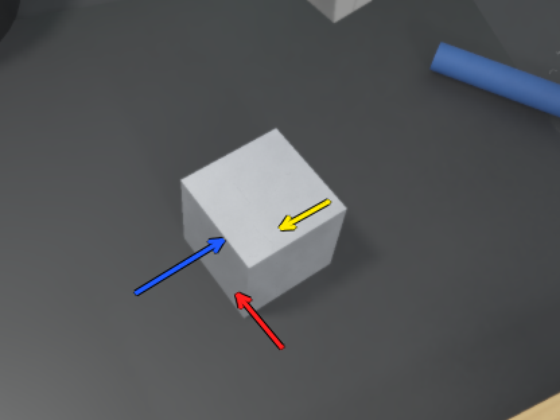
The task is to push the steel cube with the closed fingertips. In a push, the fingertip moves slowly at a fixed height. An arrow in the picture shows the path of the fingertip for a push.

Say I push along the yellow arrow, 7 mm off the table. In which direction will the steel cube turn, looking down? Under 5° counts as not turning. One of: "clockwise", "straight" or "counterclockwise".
straight

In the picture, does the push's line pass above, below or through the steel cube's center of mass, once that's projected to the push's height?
Through it

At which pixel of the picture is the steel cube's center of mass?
(259, 224)
